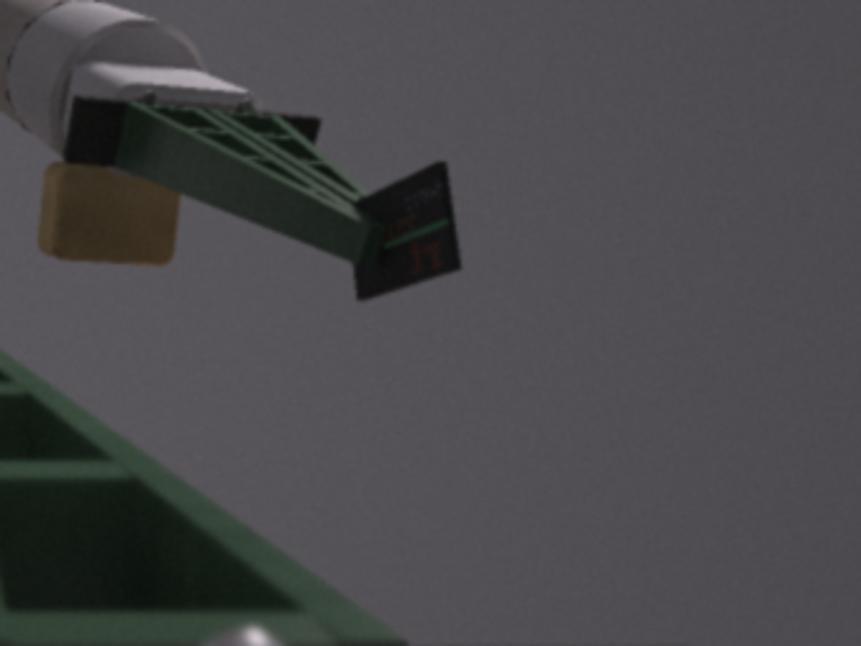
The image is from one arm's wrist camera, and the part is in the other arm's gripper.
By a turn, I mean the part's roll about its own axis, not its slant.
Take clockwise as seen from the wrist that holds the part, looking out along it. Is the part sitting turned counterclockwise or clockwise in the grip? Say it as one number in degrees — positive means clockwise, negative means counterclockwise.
3

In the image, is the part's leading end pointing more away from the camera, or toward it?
toward

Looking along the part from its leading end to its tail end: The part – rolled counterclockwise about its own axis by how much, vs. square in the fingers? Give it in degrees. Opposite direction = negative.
3

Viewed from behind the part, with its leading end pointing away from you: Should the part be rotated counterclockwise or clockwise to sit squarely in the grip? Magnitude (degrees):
counterclockwise, 3 degrees

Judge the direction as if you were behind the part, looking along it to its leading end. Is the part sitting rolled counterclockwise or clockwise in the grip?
clockwise
